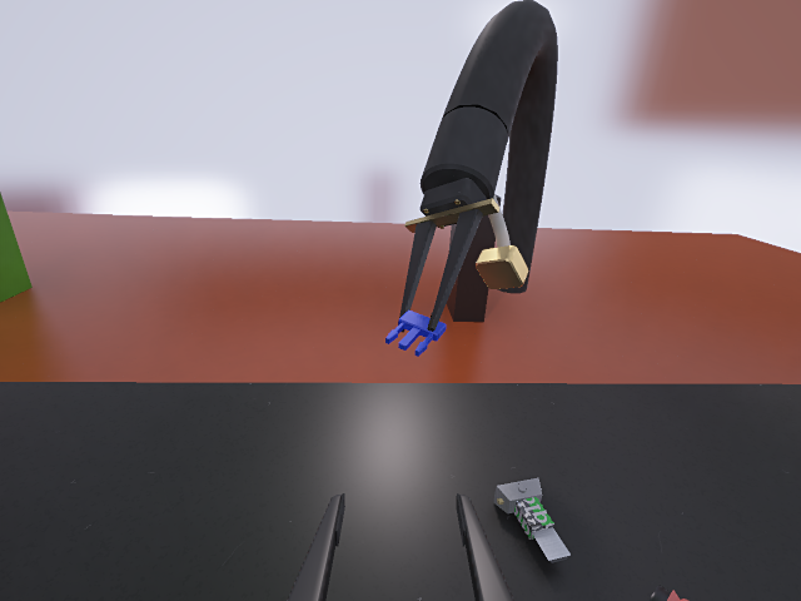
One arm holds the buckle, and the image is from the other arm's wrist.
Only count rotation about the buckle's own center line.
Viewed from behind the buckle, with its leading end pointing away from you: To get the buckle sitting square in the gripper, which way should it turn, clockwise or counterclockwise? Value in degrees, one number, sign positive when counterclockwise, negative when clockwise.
-29
